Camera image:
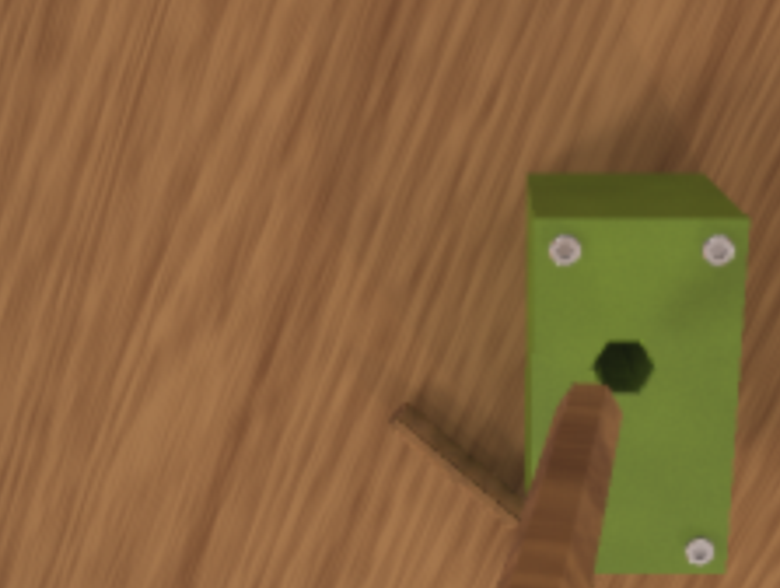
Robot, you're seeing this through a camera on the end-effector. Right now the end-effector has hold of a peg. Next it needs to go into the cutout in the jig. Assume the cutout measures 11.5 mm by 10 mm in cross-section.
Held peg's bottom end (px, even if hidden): (589, 409)
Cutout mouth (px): (623, 368)
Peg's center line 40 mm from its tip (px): (556, 539)
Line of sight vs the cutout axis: 22.9°
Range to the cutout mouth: 18.8 cm
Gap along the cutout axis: 20.6 mm
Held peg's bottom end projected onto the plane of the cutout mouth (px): (579, 362)
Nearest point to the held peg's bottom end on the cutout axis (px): (638, 415)

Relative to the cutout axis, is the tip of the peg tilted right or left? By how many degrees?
Right, 10.7°

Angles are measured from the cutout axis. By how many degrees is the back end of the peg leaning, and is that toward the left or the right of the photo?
10.7°, toward the left.

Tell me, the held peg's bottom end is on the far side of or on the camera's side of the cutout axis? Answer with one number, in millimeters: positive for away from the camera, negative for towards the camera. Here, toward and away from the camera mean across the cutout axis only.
-3.2

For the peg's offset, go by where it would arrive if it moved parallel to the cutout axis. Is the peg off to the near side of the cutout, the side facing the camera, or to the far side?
near

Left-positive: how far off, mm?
7.4 mm

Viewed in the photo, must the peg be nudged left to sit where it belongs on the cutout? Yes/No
No
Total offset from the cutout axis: 8.1 mm
